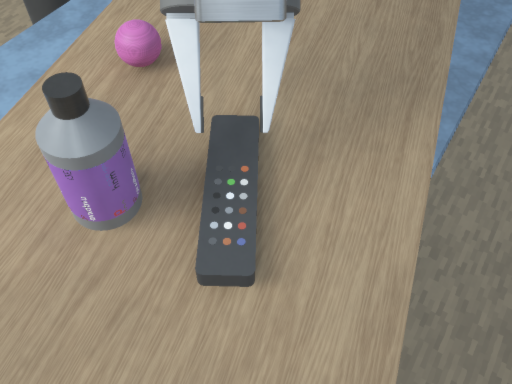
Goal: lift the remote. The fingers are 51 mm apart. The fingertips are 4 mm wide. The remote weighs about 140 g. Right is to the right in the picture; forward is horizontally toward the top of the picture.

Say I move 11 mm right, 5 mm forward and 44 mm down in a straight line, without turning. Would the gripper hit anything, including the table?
Yes.
